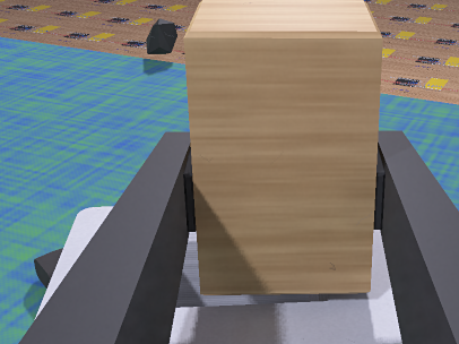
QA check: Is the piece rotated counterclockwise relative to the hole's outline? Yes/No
No

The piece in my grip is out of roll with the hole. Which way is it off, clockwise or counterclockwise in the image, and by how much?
Clockwise, by 3°.

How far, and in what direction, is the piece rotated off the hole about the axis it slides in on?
3 degrees clockwise

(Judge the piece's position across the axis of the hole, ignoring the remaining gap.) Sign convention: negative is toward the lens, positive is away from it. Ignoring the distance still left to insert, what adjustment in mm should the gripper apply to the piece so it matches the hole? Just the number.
3.9

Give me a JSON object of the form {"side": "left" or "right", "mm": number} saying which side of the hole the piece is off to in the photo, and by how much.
{"side": "right", "mm": 11.2}

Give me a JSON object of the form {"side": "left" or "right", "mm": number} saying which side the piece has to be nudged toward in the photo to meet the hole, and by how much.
{"side": "left", "mm": 11.2}
